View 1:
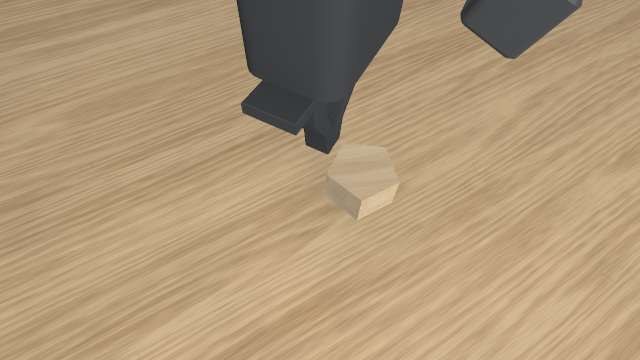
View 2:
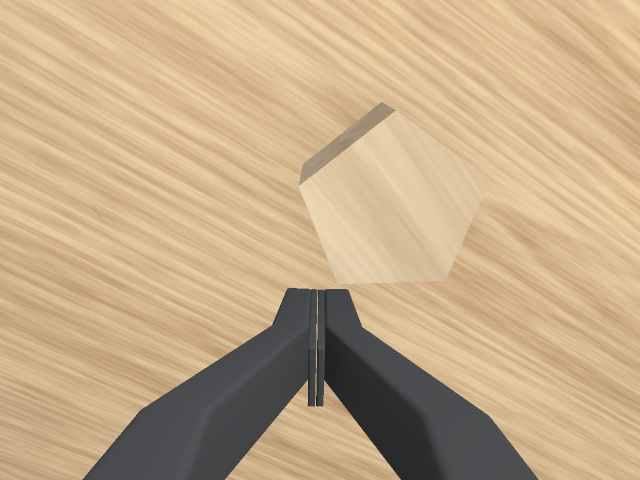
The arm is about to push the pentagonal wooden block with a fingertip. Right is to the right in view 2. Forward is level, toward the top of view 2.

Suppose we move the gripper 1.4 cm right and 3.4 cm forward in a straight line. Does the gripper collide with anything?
Yes.
